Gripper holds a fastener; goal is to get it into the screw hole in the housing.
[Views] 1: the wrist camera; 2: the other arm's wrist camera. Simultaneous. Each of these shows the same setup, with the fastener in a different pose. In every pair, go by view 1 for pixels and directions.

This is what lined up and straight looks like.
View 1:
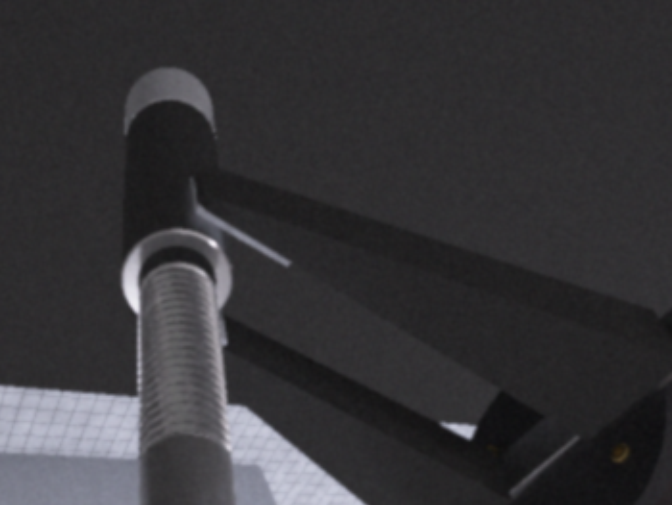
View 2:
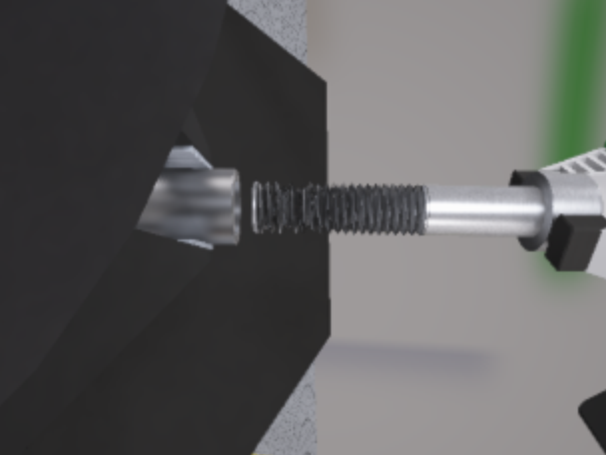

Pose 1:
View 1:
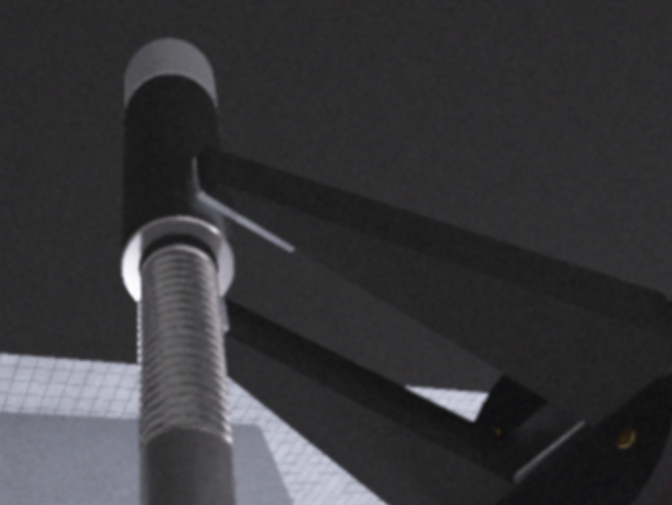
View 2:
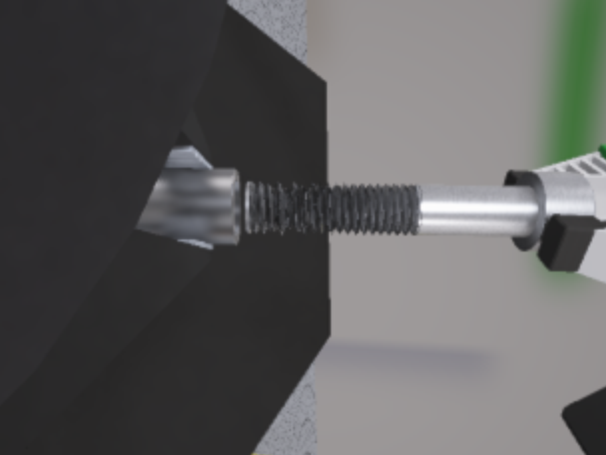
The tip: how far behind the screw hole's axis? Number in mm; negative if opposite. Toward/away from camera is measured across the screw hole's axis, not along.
0.0
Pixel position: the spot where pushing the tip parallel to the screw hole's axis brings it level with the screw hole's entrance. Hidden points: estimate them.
(178, 269)
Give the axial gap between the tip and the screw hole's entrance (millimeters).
3.1 mm
